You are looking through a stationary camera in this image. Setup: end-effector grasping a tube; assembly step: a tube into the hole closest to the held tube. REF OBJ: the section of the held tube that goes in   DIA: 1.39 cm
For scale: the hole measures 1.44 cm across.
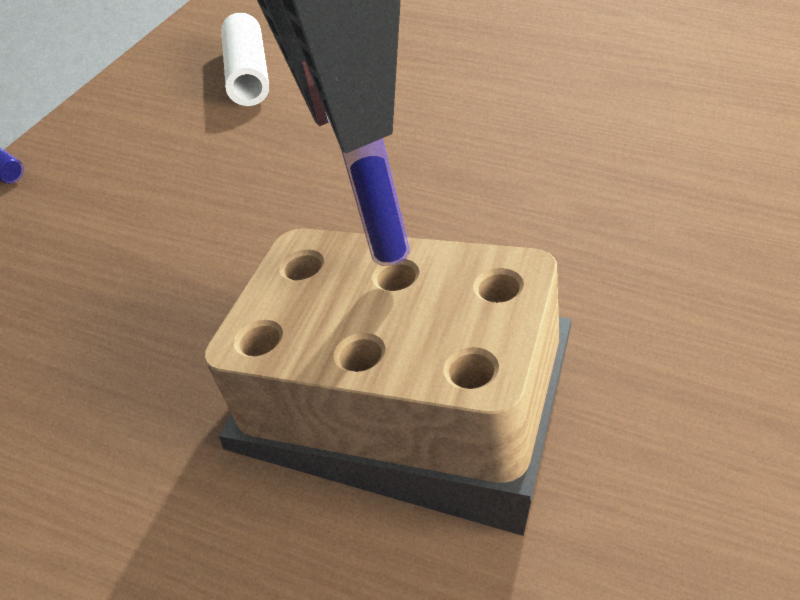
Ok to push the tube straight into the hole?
No. Swing the tube's back end 5 deg closer to the camera, pivoting on its leading end. Then slide it straight in.
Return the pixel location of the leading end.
(391, 255)
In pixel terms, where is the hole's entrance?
(395, 274)
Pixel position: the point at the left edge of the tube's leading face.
(374, 259)
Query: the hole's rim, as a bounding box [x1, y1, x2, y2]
[376, 261, 415, 288]
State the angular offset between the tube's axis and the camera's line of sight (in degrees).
56 deg
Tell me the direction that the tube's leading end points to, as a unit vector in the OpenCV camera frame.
[0.20, 0.77, 0.60]
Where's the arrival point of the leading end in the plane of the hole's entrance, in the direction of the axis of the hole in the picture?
(395, 274)
